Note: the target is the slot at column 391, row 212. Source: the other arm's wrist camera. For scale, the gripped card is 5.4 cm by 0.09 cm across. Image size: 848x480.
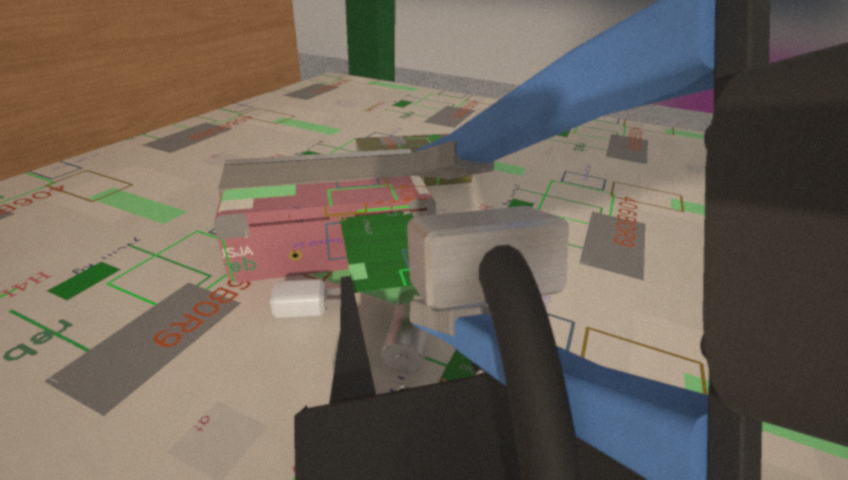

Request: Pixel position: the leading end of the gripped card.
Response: (375, 214)

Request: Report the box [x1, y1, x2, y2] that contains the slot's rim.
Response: [354, 207, 427, 217]

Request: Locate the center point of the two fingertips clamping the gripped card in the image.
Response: (394, 275)

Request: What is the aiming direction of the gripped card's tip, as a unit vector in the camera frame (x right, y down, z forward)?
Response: [-0.26, -0.54, 0.80]

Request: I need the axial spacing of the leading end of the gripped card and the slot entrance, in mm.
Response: 0 mm

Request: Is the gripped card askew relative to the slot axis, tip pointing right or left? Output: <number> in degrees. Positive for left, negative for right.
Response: 0

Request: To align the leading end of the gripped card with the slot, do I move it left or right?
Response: right

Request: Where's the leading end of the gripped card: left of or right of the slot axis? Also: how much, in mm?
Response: left, 12 mm

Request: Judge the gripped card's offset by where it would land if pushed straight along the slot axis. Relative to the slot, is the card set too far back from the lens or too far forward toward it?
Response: Too far forward toward the lens, 3 mm.

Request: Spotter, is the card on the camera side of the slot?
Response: Yes

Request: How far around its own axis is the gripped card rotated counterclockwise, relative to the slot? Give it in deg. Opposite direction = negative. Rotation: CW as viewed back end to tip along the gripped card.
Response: 0

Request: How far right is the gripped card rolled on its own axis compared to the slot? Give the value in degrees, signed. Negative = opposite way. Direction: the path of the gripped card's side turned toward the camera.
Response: 0
